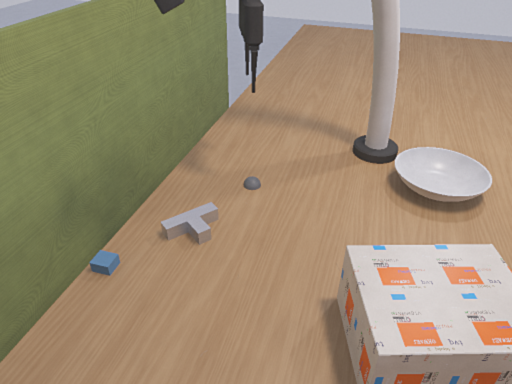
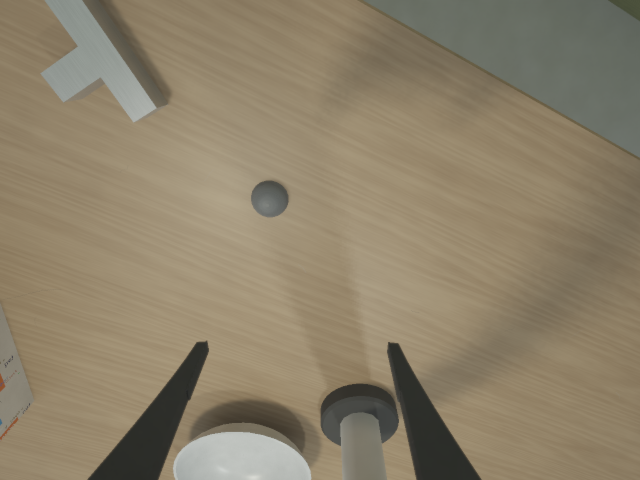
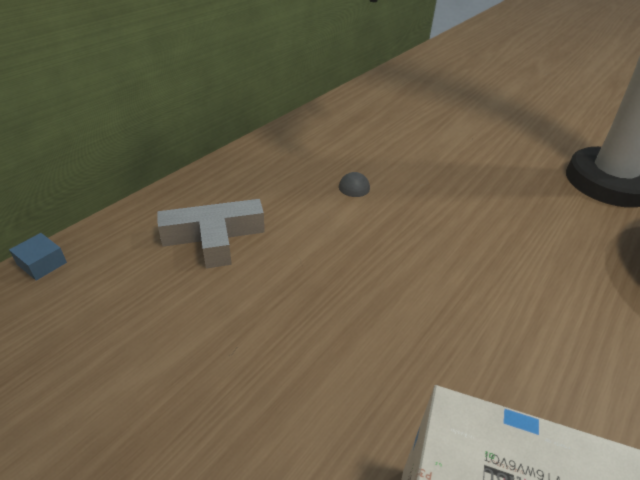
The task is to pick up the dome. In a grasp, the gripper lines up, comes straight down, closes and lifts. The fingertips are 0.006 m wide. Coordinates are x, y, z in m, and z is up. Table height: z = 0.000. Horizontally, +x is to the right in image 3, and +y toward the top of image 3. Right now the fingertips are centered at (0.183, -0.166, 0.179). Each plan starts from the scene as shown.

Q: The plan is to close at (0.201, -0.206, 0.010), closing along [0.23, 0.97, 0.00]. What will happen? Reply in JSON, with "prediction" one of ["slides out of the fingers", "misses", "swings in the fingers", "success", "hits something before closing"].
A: {"prediction": "misses"}

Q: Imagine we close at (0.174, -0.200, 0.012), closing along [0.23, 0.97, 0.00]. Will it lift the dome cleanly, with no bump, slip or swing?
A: No
